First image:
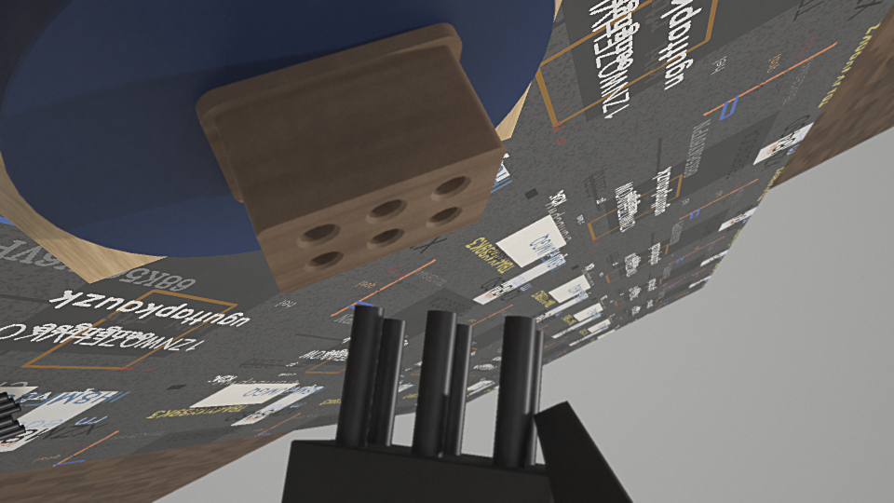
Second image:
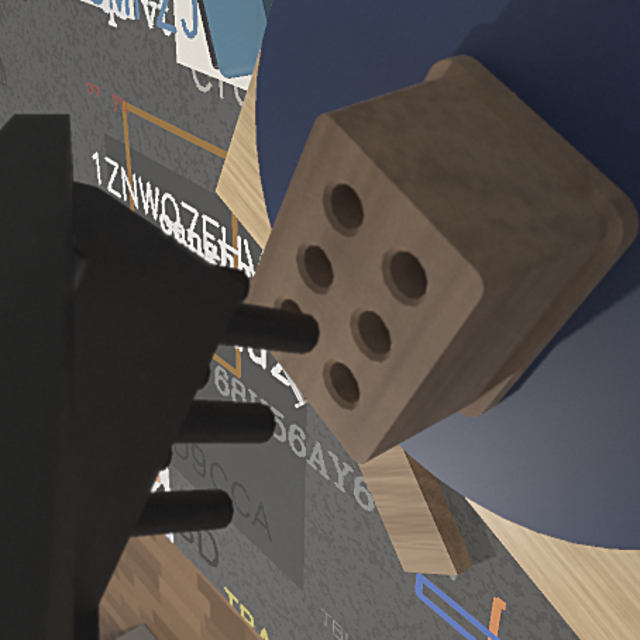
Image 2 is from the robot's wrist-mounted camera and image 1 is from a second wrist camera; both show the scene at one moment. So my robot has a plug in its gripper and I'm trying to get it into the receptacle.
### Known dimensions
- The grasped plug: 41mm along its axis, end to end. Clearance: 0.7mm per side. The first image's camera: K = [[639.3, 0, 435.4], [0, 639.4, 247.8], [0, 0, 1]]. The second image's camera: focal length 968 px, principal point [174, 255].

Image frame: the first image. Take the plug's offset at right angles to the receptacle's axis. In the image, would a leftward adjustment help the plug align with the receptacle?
Yes
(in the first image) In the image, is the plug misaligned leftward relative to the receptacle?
No
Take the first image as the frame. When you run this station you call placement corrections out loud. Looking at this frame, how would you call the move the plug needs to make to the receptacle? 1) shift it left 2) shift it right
1
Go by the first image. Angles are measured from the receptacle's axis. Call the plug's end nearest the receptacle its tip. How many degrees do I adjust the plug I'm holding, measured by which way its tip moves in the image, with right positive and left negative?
-30.6°
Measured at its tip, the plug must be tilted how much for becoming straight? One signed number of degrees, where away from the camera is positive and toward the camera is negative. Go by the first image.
+2.2°
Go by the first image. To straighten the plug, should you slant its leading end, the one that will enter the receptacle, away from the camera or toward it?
away
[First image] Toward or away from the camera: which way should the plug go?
Away from the camera
